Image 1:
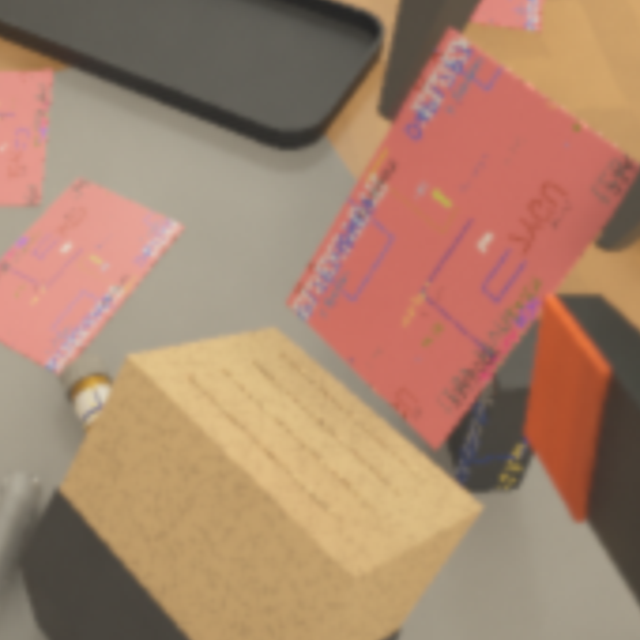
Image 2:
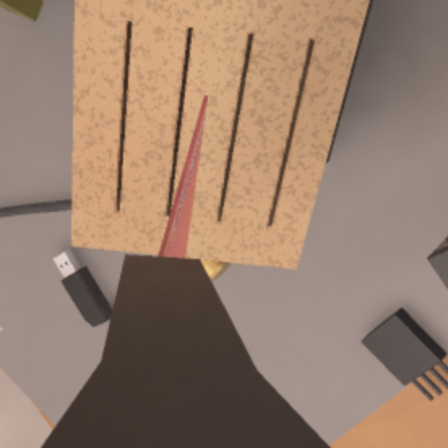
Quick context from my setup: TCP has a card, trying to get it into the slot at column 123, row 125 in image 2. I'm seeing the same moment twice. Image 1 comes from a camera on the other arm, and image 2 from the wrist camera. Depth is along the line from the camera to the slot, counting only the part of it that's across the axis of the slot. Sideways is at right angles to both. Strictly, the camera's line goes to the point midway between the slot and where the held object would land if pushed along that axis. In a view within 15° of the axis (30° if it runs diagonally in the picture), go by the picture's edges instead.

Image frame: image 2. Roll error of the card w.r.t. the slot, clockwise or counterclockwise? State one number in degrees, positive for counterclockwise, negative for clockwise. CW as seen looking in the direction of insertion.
0
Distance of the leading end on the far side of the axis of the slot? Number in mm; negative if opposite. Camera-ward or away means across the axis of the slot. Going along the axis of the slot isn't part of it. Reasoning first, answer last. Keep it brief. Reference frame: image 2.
Image 2: leading end at (192,194), slot at (123,125)
Image 1: leading end at (357,372), slot at (260,444)
Let g be the gap along the axis, d the offset away from image 2's camera, and s the offset to the right in image 2
s ≈ 20.0 mm
In image 2 it looks 12.5 mm out along the axis: 0.46 g + 0.88 d - 0.09 s = 12.5
In image 1 it looks 28.5 mm out along the axis: 0.87 g - 0.2 d + 0.45 s = 28.5
Solving: g = 23.3 mm, d = 4.0 mm
=> 4.0
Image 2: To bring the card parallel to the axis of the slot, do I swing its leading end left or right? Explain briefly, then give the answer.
Leading end at (192,194)
20 mm back along its center line: (179,244)
If it were straight, that would be at (190,240)
The difference has a component of 10.1 px left
At about 4.29 px/mm, that's 10.1 / 4.29 = 2.4 mm
Its rear end leans asin(2.4 / 20) = 7° that way, so its leading end points right
=> left
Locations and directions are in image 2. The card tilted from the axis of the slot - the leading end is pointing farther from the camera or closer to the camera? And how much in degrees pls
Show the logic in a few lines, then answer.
Leading end at (192,194)
20 mm back along its center line: (179,244)
If it were straight, that would be at (190,240)
The difference has a component of 5.9 px farther from the camera
At about 3.57 px/mm, that's 5.9 / 3.57 = 1.7 mm
Its rear end leans asin(1.7 / 20) = 5° that way, so its leading end points closer to the camera
=> closer, 5°
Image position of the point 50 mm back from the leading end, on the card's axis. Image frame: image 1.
(458,221)
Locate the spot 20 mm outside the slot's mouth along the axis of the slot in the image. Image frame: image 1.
(297,383)
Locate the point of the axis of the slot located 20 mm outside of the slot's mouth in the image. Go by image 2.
(115,163)
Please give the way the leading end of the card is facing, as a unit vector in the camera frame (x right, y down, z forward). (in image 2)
[0.21, -0.74, 0.64]
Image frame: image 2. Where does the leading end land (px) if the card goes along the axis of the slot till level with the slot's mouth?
(194,148)
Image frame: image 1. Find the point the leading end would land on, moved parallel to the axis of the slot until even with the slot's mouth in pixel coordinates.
(315,441)
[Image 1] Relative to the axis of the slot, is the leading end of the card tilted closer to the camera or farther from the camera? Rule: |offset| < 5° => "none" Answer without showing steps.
farther
